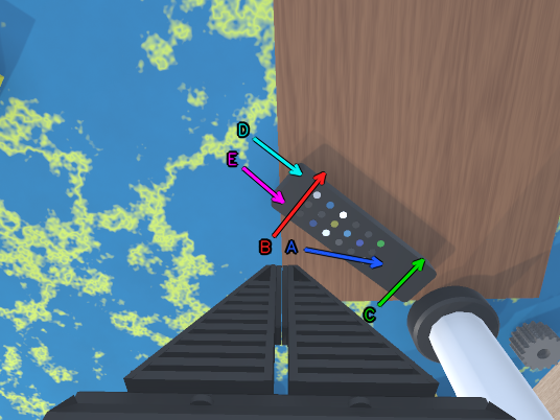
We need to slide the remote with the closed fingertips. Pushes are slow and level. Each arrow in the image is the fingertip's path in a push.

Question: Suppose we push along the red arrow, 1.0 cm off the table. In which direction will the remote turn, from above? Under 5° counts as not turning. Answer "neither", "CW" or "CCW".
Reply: CW
